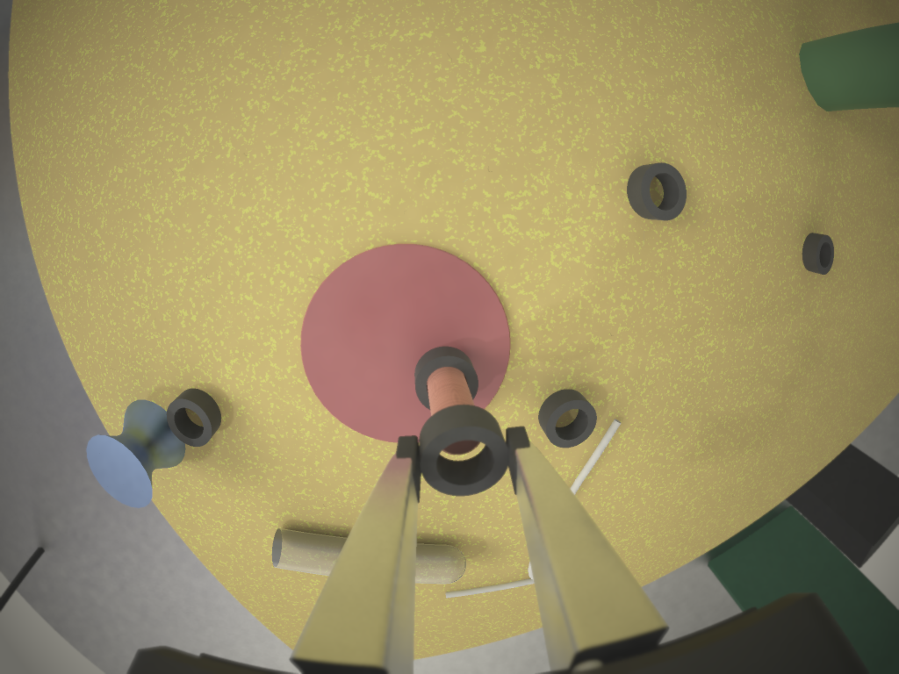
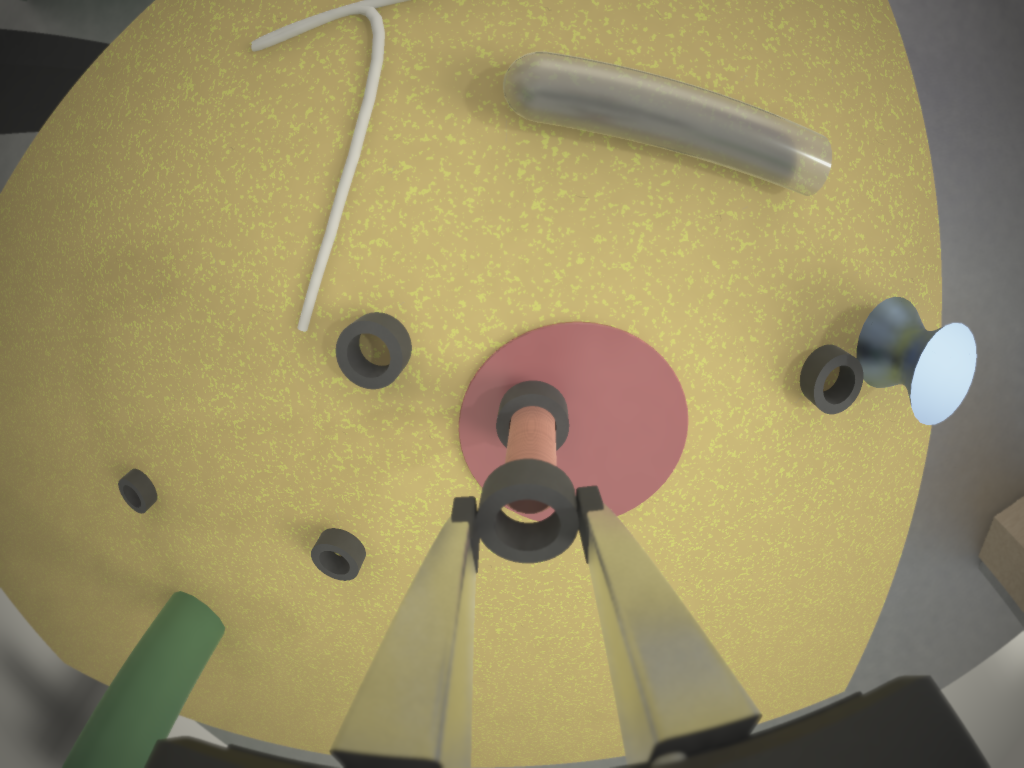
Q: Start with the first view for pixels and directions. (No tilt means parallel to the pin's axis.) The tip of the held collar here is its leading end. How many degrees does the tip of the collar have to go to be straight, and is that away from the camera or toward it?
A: 3°, away from the camera
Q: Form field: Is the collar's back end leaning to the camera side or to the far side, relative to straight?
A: The back end leans 3° to the far side.
